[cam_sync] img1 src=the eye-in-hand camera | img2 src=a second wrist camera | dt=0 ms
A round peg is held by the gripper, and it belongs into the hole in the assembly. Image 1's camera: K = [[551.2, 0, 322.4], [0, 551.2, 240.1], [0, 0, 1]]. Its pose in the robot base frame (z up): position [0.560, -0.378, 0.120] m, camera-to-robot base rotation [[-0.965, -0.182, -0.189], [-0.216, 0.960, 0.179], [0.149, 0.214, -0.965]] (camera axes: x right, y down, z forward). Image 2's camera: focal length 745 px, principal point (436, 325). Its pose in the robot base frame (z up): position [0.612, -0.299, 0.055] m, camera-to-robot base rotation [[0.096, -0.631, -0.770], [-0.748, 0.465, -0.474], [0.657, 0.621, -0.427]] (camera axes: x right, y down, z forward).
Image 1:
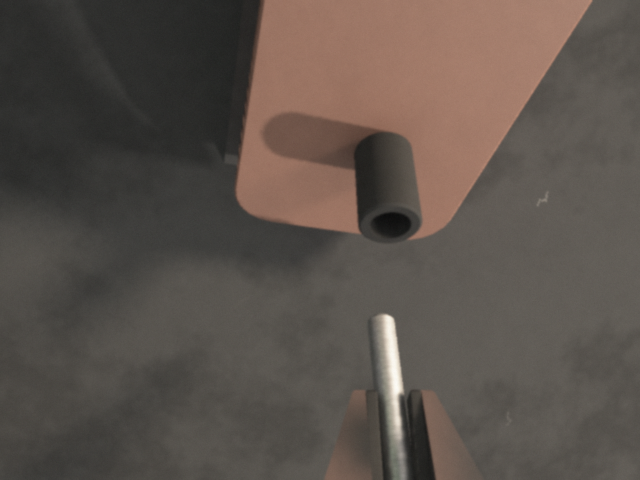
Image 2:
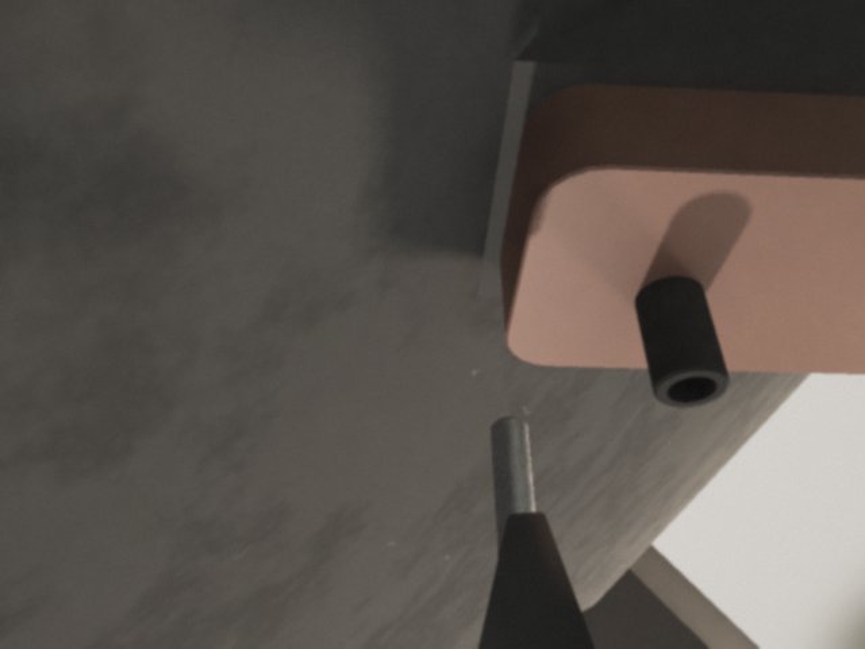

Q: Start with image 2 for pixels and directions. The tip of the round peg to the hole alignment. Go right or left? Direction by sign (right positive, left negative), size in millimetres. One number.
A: 24.2
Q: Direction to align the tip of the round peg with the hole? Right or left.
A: Right
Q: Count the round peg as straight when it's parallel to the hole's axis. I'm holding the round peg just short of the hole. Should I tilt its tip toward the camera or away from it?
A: Away from the camera.
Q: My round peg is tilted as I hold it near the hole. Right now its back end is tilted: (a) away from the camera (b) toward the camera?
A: a
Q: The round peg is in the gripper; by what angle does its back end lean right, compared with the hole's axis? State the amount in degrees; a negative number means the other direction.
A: 0
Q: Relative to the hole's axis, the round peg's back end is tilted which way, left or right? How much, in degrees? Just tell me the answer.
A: 0°
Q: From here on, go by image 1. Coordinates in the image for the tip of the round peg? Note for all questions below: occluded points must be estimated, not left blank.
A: (380, 318)
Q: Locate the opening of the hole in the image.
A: (390, 225)
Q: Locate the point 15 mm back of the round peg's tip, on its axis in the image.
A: (389, 396)
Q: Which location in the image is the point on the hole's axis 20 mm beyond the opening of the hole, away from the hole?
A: (402, 345)
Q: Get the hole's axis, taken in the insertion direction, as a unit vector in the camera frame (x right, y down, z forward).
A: [0.00, -0.80, 0.61]
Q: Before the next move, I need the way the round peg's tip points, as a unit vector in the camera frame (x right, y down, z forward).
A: [-0.04, -0.80, 0.61]
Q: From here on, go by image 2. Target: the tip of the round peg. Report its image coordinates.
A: (508, 422)
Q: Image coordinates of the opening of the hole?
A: (691, 389)
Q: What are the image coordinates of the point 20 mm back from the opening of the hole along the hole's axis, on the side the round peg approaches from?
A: (728, 537)
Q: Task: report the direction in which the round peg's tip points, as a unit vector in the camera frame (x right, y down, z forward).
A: [-0.01, -0.82, 0.58]
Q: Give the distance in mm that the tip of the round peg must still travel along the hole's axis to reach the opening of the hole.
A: 2.3 mm
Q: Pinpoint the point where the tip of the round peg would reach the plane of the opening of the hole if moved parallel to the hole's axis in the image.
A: (507, 407)
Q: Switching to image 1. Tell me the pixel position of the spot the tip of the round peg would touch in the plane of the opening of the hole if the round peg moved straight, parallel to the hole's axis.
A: (379, 307)
